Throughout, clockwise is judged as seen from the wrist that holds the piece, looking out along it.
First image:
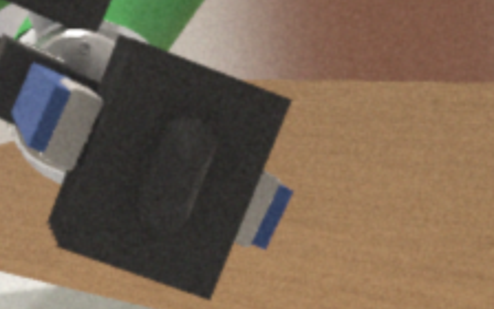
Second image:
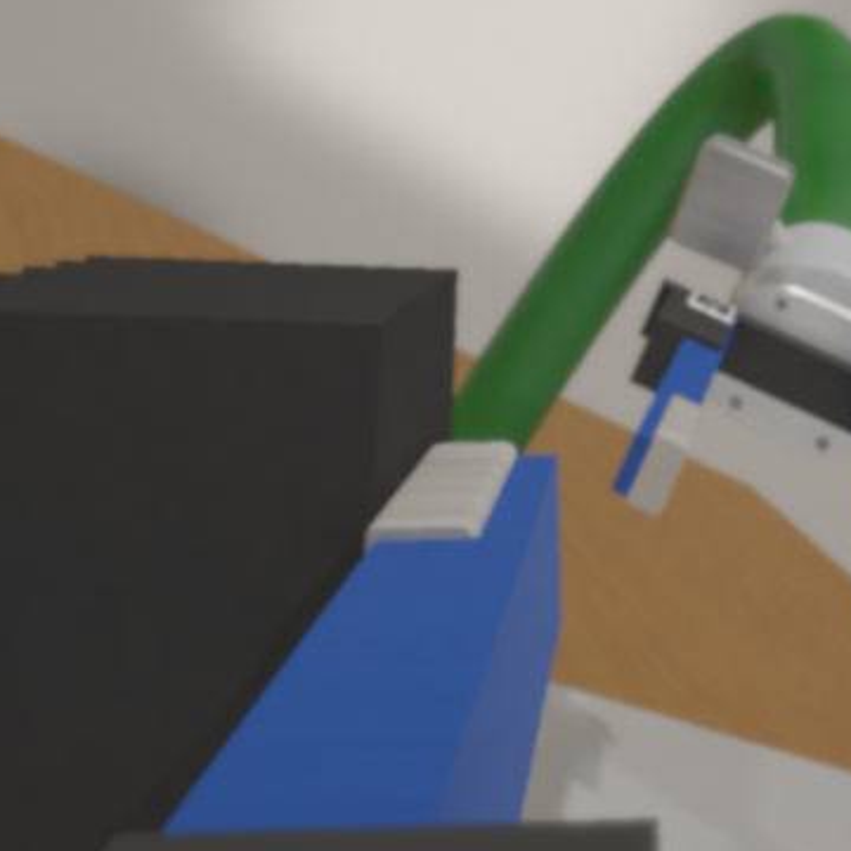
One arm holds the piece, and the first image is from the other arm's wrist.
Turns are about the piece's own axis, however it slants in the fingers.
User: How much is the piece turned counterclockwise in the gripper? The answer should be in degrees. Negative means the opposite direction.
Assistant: -4

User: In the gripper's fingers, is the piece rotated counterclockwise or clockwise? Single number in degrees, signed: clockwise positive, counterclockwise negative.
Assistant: 4

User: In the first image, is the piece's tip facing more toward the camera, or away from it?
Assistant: toward
